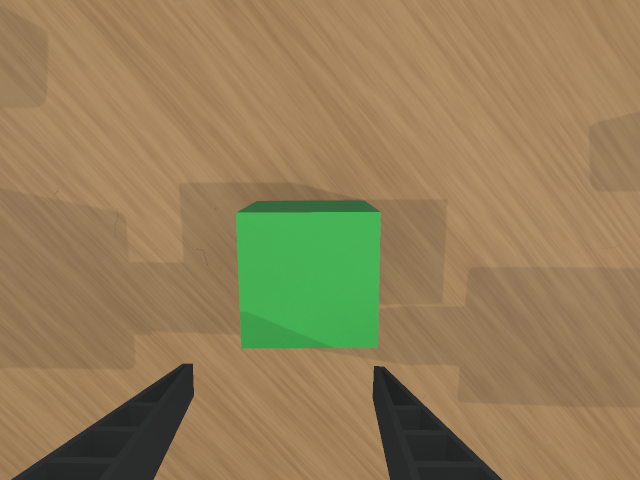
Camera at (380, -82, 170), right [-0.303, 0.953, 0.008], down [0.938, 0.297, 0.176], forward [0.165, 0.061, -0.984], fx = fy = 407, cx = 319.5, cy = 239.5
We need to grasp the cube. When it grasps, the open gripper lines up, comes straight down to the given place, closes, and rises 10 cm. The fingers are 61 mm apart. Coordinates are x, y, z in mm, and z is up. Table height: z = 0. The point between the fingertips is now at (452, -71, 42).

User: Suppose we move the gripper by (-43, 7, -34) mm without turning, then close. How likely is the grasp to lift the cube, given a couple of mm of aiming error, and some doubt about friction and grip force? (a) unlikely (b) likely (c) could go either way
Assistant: a

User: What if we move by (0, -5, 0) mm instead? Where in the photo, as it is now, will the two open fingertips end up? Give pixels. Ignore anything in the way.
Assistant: (180, 375) and (360, 378)

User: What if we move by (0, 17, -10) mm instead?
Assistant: (248, 378) and (414, 380)

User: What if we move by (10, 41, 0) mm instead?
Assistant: (300, 436) and (474, 438)

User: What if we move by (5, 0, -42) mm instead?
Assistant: (218, 341) and (356, 343)
